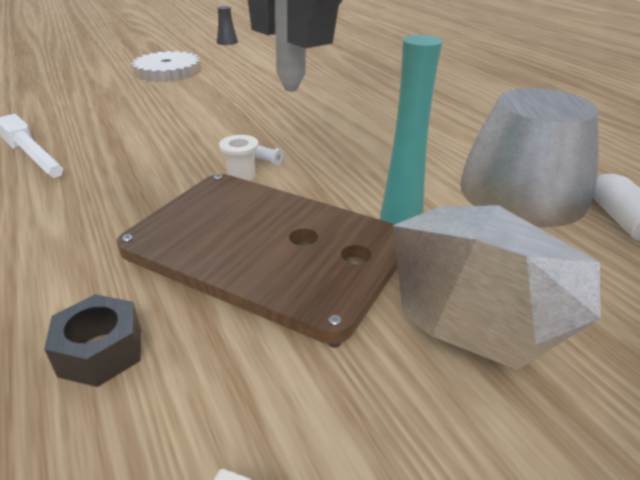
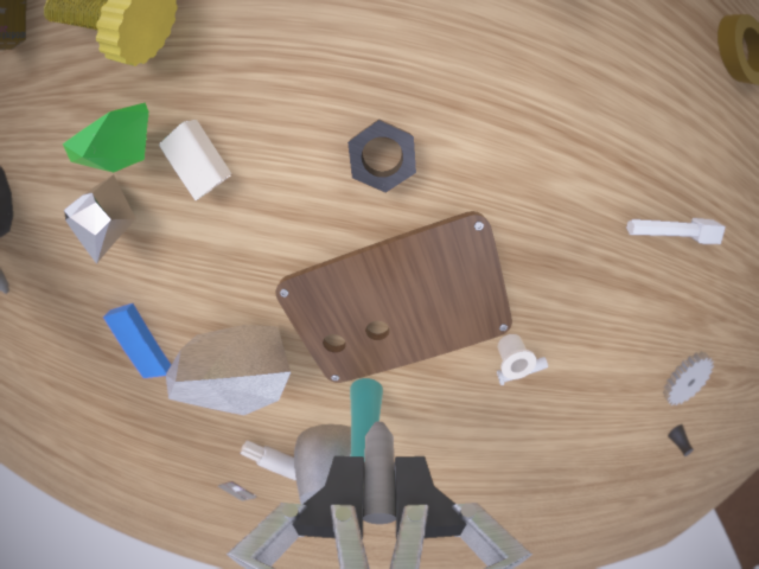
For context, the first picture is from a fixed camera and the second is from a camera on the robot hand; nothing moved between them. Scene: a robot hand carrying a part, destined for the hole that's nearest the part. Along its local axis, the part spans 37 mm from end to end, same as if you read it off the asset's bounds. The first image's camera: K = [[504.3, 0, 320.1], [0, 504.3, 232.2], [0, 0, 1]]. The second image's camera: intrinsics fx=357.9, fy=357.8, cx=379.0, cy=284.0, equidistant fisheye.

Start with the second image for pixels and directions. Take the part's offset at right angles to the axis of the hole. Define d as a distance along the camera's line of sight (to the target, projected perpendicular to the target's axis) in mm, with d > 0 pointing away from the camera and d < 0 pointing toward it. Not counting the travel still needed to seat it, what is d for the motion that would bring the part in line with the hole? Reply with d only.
3.5
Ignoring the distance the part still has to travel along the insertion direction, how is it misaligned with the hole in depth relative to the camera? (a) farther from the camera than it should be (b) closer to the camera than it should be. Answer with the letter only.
b
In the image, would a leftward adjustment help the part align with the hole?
Yes
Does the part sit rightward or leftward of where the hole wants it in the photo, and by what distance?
Rightward, 1.2 mm
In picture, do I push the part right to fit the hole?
No
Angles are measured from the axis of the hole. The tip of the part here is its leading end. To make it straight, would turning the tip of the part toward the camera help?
No
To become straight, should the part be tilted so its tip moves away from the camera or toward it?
It should be tilted so its tip moves away from the camera.
